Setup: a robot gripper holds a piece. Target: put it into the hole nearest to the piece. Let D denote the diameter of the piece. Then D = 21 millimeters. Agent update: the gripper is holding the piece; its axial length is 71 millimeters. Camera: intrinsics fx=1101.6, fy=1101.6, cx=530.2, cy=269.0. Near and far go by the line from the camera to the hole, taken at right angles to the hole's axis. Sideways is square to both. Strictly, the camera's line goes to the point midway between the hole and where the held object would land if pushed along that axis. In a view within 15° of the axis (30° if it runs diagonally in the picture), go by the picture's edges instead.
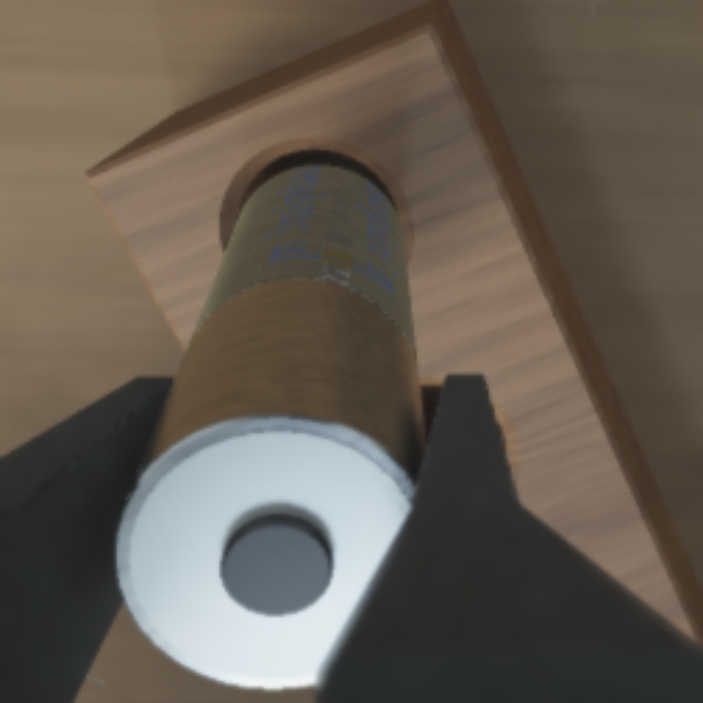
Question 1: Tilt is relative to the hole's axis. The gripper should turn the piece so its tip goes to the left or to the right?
So the tip goes to the right.

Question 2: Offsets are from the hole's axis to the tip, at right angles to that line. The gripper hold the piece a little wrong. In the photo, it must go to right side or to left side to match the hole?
Left side

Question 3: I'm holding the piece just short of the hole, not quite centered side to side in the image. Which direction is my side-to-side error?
Rightward.

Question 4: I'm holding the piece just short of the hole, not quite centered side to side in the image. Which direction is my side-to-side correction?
Leftward.

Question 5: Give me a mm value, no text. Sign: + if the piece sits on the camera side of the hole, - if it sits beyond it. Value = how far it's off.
1.2

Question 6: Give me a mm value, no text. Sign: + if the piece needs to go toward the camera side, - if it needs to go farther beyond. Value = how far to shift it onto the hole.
-1.2

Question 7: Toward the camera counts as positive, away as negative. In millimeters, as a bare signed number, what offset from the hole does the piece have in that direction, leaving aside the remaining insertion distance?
1.2
